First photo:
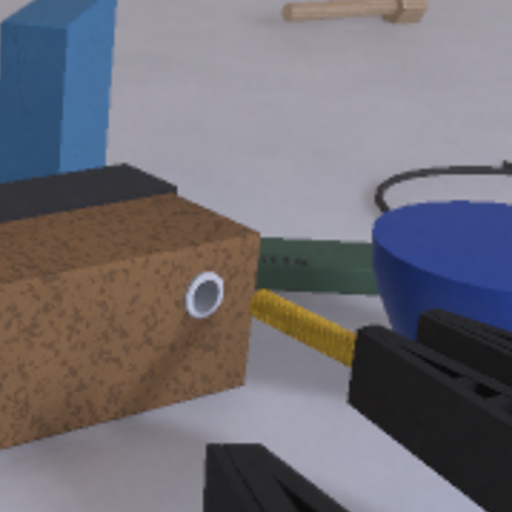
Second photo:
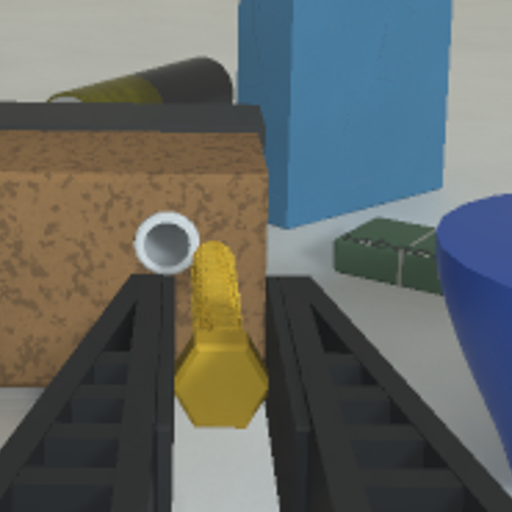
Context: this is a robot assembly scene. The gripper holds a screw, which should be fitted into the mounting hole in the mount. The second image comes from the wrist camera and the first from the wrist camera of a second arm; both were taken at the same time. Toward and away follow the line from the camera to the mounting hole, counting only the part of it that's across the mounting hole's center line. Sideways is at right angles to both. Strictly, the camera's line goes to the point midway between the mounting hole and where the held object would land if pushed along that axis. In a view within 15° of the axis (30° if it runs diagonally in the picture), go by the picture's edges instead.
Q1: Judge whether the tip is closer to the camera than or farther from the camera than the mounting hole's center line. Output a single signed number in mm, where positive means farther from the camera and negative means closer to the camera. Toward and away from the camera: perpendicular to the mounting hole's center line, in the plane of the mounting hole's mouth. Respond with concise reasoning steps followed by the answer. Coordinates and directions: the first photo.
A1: The first photo: tip at (259, 303), mounting hole at (206, 296)
The second photo: tip at (212, 260), mounting hole at (167, 244)
Let g be the gap along the axis, d the offset away from the first photo's camera, and s the offset downward in the first photo
s ≈ -3.5 mm
In the first photo it looks 9.3 mm out along the axis: 0.73 g + 0.69 d + 0.01 s = 9.3
In the second photo it looks 6.4 mm across the axis (right is positive): 0.88 d - 0.47 s = 6.4
Solving: g = 7.7 mm, d = 5.4 mm
=> 5.4
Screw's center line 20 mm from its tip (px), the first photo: (335, 342)
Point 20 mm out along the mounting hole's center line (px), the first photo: (278, 334)
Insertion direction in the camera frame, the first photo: [-0.50, -0.31, 0.81]
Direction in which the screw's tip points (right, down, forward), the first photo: [-0.50, -0.31, 0.81]
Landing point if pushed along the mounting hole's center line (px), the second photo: (211, 243)
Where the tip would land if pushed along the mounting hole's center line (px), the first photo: (231, 289)

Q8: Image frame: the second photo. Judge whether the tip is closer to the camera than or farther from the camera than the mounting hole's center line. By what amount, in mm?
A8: Closer, 0.2 mm

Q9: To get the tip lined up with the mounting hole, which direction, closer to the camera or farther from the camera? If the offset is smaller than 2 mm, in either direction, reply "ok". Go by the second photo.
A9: ok

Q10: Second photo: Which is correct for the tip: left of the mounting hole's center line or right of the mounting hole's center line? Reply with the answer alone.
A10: Right
